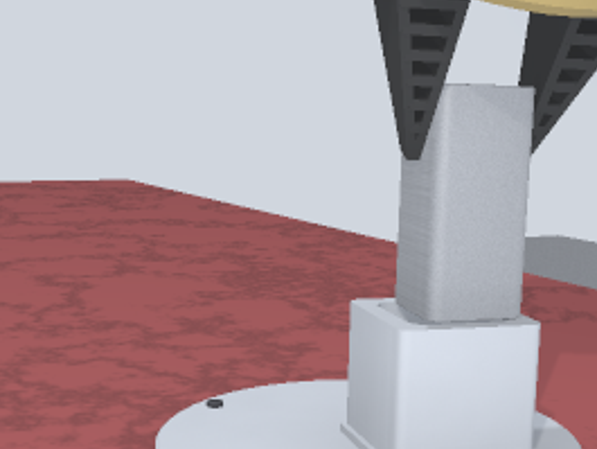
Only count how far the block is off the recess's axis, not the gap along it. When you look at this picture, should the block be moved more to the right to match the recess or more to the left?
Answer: left
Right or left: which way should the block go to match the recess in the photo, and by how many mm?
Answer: Left, 4 mm
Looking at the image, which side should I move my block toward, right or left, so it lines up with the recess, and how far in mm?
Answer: Left, 4 mm
